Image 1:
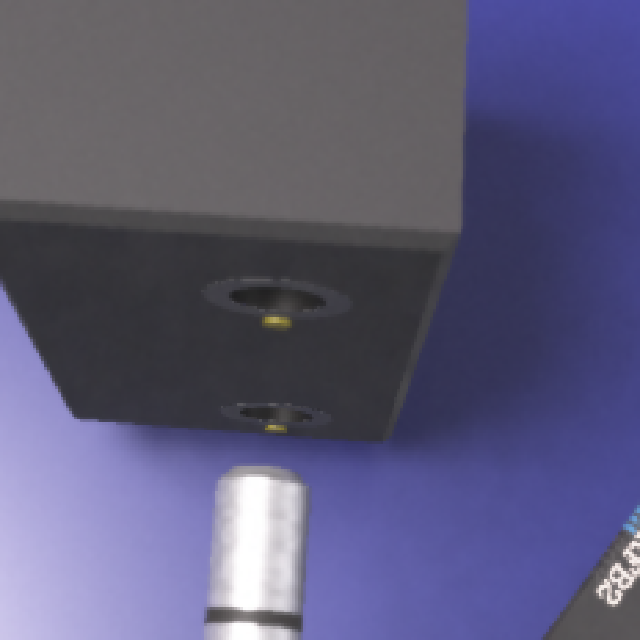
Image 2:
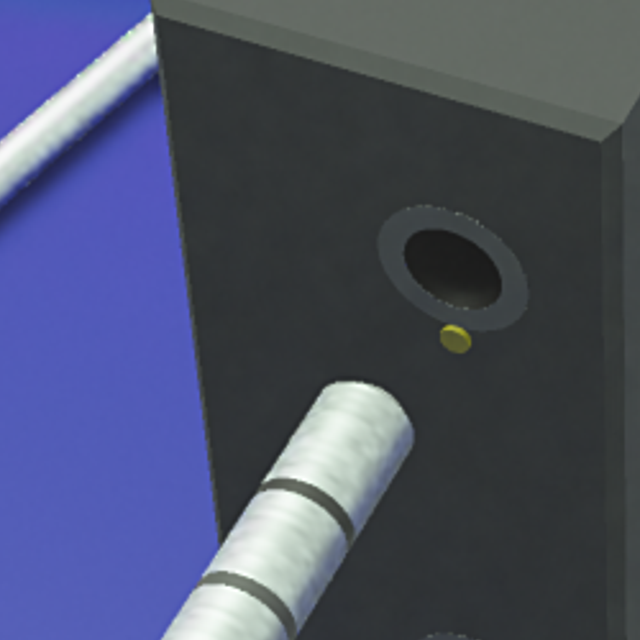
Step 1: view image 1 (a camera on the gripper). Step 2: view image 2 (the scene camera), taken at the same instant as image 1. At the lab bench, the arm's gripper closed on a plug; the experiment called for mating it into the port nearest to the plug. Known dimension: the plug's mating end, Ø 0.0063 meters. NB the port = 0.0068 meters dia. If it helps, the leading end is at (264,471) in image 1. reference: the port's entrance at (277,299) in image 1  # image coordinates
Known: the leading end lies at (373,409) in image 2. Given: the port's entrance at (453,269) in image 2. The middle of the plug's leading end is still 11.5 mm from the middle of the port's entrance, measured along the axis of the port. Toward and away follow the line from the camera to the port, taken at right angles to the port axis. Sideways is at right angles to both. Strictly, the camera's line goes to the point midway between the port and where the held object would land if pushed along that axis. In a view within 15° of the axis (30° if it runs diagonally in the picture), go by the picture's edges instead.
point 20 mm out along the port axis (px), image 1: (255,602)
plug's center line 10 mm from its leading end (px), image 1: (253,629)
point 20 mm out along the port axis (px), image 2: (308,497)
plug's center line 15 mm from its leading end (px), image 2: (258,591)
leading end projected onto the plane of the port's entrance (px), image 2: (453,282)
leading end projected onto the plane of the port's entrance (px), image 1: (277,303)
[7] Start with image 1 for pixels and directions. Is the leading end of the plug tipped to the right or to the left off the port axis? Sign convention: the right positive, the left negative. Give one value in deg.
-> 0
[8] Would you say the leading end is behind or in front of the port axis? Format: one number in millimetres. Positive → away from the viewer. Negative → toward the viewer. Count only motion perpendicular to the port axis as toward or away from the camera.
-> 1.2
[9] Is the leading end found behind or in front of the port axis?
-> behind
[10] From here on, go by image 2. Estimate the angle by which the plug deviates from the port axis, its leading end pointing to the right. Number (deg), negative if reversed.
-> 0
